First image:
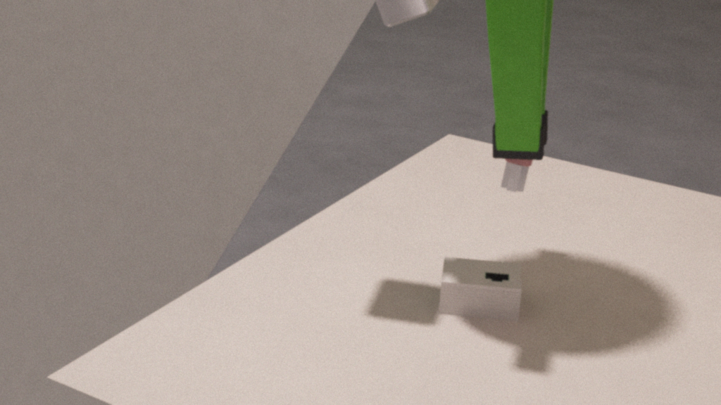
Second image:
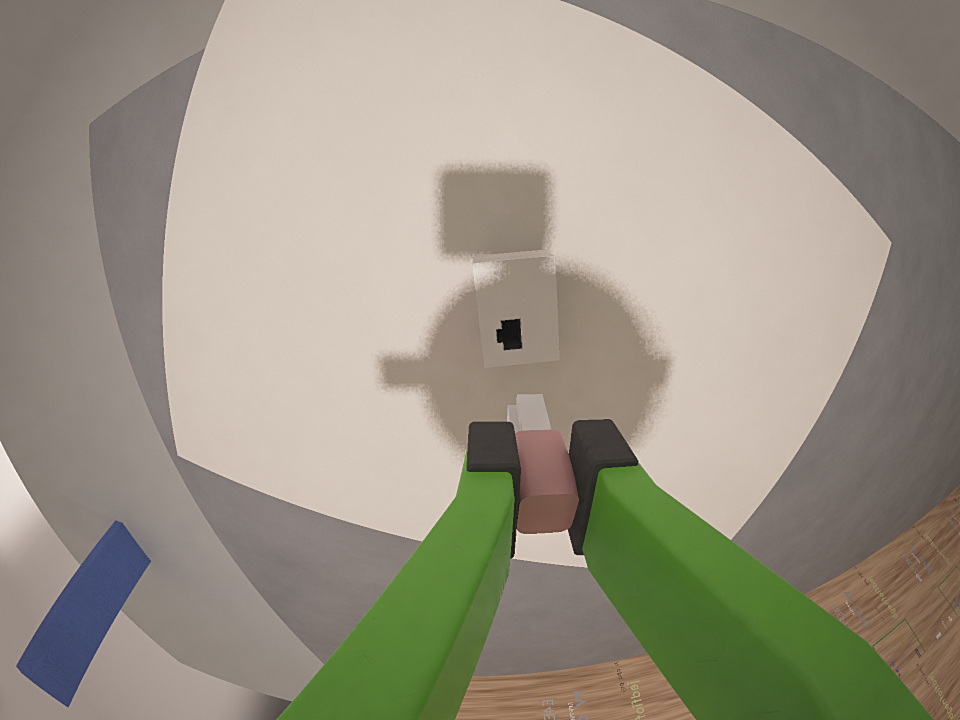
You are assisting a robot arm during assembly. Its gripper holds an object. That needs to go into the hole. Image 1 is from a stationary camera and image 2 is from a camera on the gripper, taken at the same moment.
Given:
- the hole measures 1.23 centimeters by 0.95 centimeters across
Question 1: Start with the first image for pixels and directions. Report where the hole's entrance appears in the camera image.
(497, 276)
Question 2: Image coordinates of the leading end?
(512, 187)
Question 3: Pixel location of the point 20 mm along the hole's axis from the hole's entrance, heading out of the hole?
(500, 242)
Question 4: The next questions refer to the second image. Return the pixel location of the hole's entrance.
(511, 334)
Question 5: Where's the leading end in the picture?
(527, 411)
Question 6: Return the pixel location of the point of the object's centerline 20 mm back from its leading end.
(538, 465)
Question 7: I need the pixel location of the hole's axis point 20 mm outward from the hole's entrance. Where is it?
(516, 354)
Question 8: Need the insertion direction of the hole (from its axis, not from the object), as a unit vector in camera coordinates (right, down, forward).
[-0.01, -0.40, 0.92]
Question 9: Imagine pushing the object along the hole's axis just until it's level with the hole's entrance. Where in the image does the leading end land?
(511, 342)
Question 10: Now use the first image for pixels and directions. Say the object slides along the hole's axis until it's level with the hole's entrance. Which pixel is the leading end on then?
(503, 277)
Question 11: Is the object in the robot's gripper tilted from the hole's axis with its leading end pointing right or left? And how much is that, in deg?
7° left
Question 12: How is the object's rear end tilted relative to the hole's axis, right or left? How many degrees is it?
7° right
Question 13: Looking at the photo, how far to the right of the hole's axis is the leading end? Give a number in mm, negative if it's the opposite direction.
3.2
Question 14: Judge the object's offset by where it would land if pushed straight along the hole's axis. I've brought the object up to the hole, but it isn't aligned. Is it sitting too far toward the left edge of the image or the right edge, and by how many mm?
The right edge, 3.2 mm
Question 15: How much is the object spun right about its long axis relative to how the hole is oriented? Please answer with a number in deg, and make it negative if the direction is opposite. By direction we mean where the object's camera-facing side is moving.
-6
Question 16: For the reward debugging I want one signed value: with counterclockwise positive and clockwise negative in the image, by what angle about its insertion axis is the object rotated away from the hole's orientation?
-6°
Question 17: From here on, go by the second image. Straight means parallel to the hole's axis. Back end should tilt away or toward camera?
toward
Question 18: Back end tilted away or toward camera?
away
